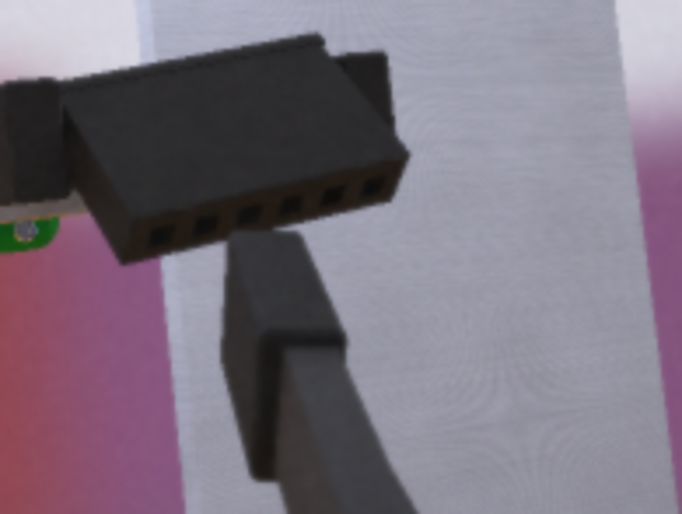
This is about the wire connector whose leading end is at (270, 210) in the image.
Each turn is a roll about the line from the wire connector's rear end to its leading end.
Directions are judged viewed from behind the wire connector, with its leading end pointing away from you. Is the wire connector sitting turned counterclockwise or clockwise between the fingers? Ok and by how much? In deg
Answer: clockwise, 4 degrees
